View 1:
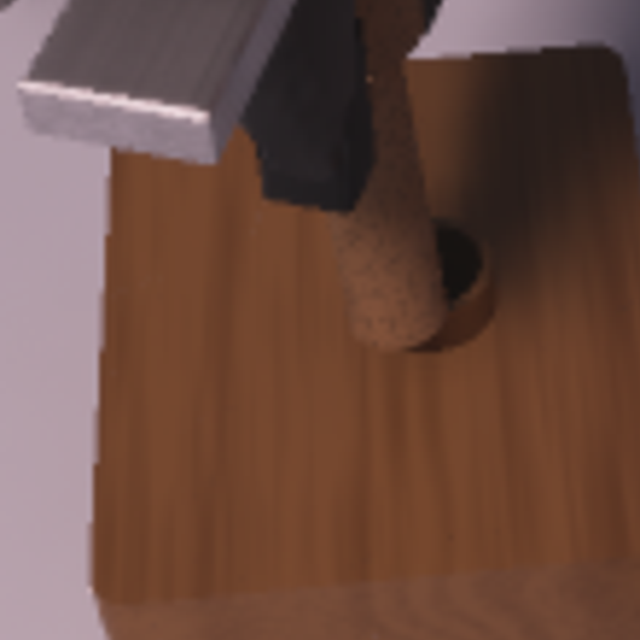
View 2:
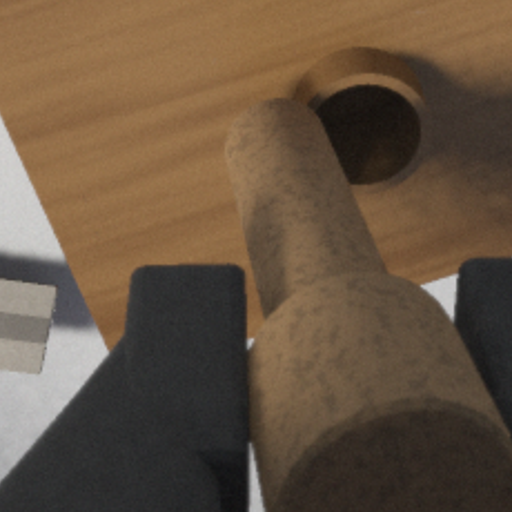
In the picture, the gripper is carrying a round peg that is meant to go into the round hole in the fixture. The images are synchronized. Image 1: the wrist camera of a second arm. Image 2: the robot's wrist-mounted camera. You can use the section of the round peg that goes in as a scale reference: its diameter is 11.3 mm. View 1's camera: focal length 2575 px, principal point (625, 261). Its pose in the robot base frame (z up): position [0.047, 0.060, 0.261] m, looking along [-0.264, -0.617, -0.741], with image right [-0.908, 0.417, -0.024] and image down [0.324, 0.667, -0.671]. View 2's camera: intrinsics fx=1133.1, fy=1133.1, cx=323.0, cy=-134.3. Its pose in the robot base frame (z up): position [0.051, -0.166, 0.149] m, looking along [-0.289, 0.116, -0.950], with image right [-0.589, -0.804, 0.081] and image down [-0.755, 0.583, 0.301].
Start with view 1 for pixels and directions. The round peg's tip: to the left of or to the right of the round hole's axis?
Left

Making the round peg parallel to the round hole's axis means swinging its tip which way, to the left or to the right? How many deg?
3° left

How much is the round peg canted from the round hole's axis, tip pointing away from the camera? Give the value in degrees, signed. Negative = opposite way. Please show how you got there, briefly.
If it were straight, the round peg would be seen about 41° from end-on
It's seen about 49° from end-on
Its back end leans 49 - 41 = 8° further from the camera, so its tip points nearer to the camera
Final answer: -8

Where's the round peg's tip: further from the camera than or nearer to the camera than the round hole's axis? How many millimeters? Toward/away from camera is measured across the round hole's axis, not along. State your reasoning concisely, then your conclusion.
View 1: tip at (398, 315), round hole at (427, 265)
View 2: tip at (275, 146), round hole at (364, 135)
Let g be the gap along the axis, d the offset away from view 1's camera, and s the offset to the right in view 1
s ≈ -4.1 mm
In view 1 it looks -5.3 mm out along the axis: 0.67 g + 0.74 d + 0.01 s = -5.3
In view 2 it looks -9.8 mm across the axis (right is positive): 0.99 d + 0.15 s = -9.8
Solving: g = 2.4 mm, d = -9.3 mm
Final answer: 9.3 mm nearer
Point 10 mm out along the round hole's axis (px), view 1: (420, 206)
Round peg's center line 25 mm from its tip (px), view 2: (318, 270)
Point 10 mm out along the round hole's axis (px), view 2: (375, 185)
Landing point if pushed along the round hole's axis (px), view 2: (274, 134)
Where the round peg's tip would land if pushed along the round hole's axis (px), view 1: (400, 329)

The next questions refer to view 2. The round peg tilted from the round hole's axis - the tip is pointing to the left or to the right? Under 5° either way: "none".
Left

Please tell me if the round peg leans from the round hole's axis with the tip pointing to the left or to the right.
Left

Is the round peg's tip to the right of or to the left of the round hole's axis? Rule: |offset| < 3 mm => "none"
Left

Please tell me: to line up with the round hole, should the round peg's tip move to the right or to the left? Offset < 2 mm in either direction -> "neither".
Right

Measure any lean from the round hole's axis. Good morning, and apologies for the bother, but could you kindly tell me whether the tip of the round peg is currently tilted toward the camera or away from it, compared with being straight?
Away

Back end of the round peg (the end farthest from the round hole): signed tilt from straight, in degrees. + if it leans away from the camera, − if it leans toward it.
-4°
